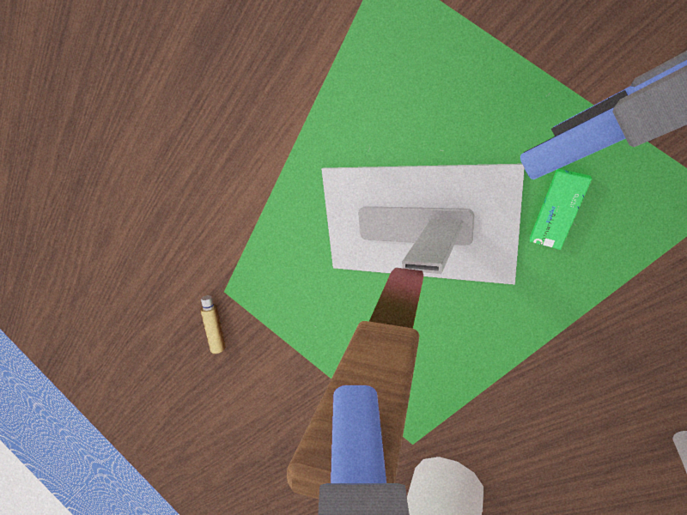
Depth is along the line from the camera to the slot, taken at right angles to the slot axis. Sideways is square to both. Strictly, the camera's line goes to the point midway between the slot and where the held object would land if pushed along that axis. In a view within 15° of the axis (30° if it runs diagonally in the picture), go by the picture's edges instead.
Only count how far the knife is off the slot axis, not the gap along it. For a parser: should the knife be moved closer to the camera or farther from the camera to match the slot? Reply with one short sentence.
It should be moved closer to the camera.
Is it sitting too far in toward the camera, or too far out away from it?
Too far out away from it
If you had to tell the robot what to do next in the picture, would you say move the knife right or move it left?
I'd say move it right.
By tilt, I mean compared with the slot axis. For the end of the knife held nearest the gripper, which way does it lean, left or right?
right
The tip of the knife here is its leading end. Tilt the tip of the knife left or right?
Right
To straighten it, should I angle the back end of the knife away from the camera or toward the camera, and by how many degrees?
Away from the camera, 9.4 degrees
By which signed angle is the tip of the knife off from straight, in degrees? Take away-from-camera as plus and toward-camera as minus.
+9.4°
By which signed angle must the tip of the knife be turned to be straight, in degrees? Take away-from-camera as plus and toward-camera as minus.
-9.4°
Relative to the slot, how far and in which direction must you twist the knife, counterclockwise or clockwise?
Twist it 6.0° counterclockwise.
